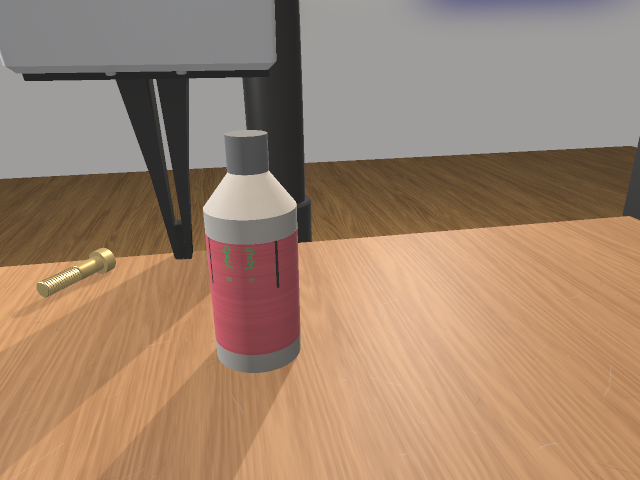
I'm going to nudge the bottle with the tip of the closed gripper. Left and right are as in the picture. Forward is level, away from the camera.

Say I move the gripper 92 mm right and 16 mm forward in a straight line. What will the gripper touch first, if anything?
The bottle
